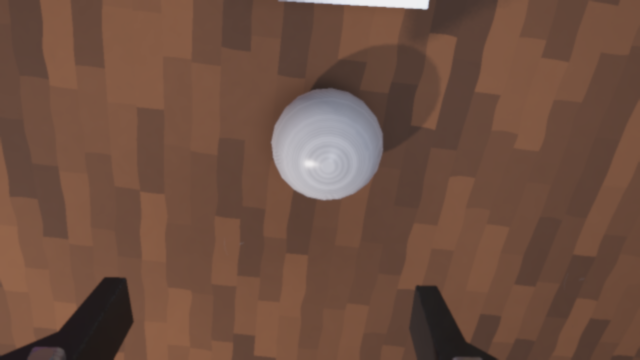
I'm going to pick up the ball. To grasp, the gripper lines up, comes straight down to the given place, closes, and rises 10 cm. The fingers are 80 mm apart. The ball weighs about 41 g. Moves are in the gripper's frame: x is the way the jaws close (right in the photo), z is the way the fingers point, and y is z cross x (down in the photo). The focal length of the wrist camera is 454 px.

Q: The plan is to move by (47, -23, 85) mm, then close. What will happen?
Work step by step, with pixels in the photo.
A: Open fingertips: (306, 133) and (489, 139)
Their height above the table: 35 mm
Way in: a finger hits the ball at (304, 161).
Answer: A finger hits the ball on the way in.
